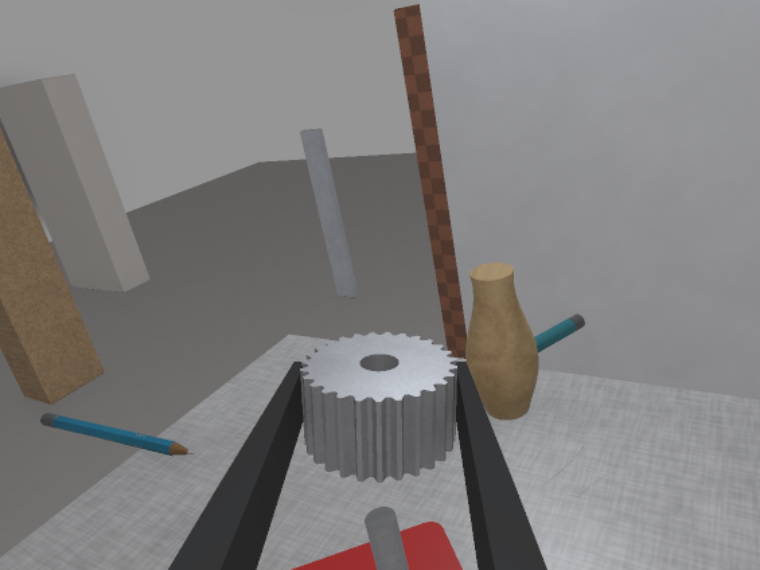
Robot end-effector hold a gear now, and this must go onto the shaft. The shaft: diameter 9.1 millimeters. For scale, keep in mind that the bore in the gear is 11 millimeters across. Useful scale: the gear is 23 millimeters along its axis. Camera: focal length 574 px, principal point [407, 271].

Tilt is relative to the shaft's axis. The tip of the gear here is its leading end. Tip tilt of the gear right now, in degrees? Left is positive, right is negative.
+11°
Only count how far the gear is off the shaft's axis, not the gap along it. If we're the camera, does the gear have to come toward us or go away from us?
toward us
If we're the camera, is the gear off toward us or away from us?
away from us
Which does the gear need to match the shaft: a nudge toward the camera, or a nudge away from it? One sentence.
It needs a nudge toward the camera.
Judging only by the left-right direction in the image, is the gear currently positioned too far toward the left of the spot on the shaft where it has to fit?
No
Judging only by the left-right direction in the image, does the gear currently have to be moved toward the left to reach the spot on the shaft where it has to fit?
Yes
